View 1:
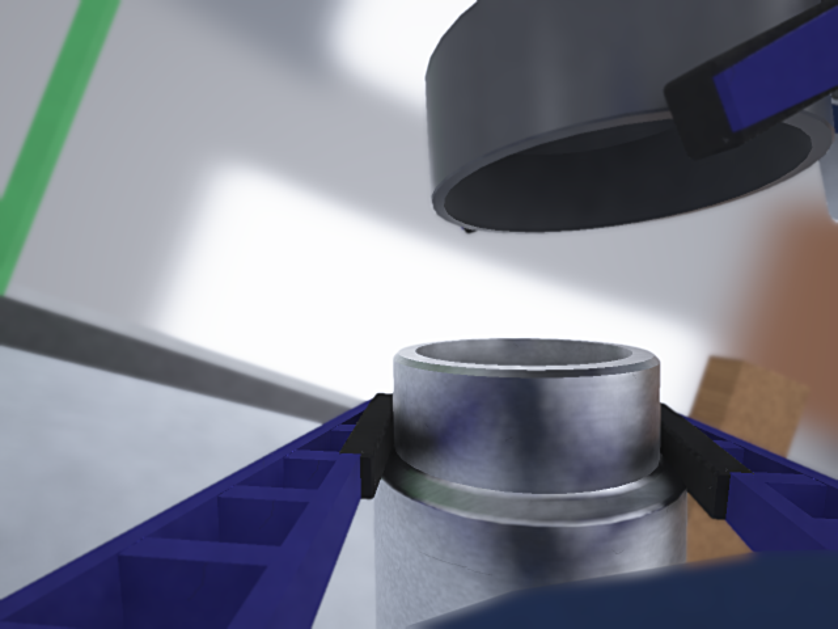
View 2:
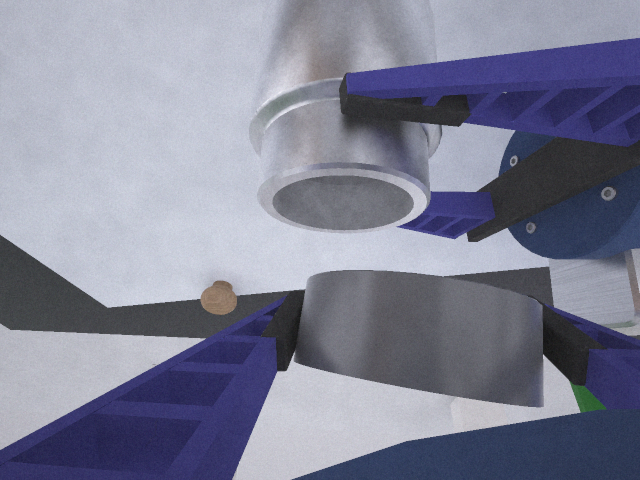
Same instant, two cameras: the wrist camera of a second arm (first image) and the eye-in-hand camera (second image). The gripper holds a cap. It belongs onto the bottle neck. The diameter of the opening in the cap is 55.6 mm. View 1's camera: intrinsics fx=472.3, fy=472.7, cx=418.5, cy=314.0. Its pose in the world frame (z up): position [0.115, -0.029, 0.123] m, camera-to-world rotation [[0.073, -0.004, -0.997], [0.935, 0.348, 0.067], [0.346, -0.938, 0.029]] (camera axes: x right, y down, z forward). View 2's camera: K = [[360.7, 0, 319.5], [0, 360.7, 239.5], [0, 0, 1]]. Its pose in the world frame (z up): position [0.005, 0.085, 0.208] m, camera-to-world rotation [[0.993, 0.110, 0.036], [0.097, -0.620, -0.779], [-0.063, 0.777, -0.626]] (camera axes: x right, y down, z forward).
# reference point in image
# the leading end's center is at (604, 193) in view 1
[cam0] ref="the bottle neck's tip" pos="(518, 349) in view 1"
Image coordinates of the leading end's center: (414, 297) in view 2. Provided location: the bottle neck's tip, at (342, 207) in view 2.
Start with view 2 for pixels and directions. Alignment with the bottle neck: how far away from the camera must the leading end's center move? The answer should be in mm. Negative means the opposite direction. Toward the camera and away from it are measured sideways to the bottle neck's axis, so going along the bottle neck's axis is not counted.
5
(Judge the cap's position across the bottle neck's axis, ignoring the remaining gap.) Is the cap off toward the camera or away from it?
toward
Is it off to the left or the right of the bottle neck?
right
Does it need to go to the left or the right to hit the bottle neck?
left
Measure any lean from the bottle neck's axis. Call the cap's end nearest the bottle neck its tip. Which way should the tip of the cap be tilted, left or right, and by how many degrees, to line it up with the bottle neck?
Left, 7 degrees
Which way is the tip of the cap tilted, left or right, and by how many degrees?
Right, 7 degrees
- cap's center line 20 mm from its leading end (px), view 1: (595, 82)
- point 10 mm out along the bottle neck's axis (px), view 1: (518, 302)
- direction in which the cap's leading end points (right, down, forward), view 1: [0.05, 1.00, -0.06]
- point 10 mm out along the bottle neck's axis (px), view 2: (341, 237)
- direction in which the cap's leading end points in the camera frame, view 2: [0.16, -0.95, 0.28]
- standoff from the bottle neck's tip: 29 mm
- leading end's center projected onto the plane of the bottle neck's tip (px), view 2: (411, 199)
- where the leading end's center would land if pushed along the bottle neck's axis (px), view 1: (603, 361)
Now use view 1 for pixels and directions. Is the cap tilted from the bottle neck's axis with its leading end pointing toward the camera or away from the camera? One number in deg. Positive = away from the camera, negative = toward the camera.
-6
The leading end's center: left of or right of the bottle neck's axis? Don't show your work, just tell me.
right
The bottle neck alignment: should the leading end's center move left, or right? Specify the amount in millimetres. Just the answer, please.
left, 16 mm
